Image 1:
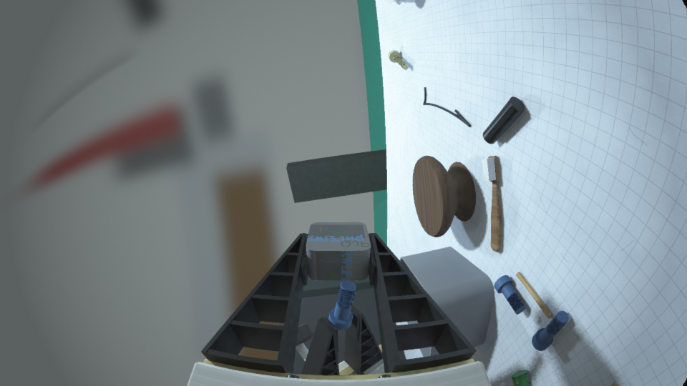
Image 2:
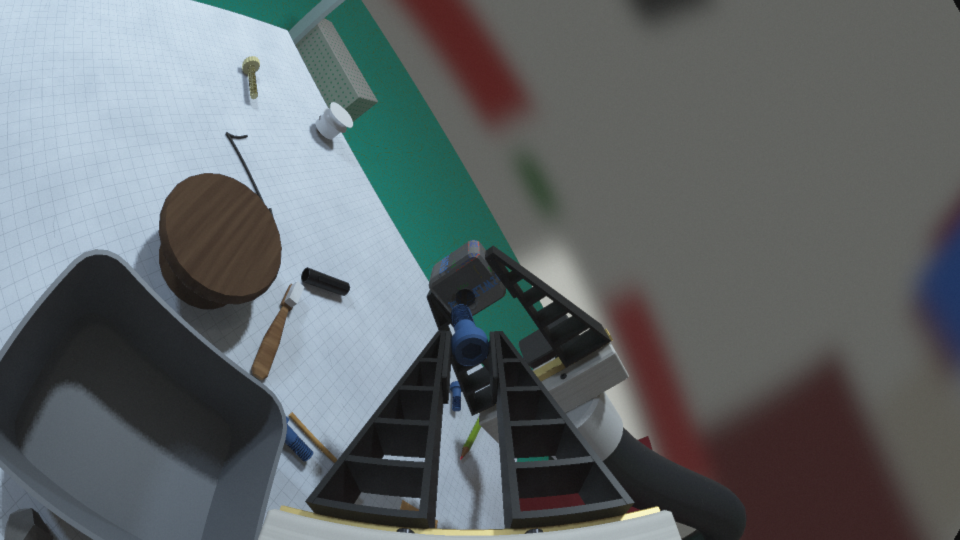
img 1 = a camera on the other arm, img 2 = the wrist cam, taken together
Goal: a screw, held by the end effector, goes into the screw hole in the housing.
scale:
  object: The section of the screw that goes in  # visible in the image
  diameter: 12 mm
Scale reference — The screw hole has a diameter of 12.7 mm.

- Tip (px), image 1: [348, 285]
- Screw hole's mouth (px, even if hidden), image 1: [346, 269]
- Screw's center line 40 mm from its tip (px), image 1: [339, 321]
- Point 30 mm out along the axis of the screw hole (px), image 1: [345, 300]
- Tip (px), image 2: [460, 313]
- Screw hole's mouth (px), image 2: [465, 299]
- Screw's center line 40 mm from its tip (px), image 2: [471, 351]
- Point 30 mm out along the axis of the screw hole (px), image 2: [464, 326]
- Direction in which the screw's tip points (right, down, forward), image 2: [-0.17, -0.35, 0.92]
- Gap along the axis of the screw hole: 16 mm
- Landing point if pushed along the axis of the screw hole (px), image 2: [461, 300]
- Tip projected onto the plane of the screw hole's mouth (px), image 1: [349, 268]
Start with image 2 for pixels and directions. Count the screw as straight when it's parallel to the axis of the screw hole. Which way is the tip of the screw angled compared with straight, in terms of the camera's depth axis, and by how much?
Away from the camera, 3.6°
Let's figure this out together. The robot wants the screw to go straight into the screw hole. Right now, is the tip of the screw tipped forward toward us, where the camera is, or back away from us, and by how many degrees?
Back away from us, 3.6 degrees.
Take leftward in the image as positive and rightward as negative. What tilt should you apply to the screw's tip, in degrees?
-9.0°
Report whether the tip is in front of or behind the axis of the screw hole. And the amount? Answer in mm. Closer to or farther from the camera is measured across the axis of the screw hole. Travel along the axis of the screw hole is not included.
Behind, 1 mm
